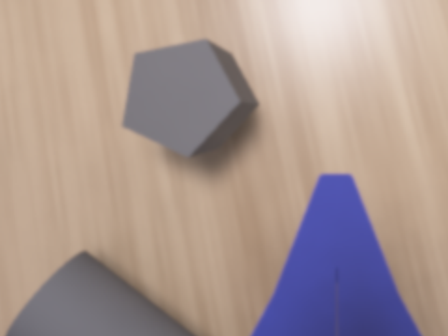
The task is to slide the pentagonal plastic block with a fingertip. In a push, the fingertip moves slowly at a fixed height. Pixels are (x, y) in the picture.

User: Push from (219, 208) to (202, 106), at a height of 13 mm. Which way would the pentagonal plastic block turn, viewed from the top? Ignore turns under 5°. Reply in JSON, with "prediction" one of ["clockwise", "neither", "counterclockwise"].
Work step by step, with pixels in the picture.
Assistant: In the picture, it goes mostly up.
The center of mass is at (196, 97). Projected to the push's height, it's at (201, 97).
The push's line passes through the center of mass.
Pushing up, through the center of mass, slides it with almost no turn.
Answer: {"prediction": "neither"}
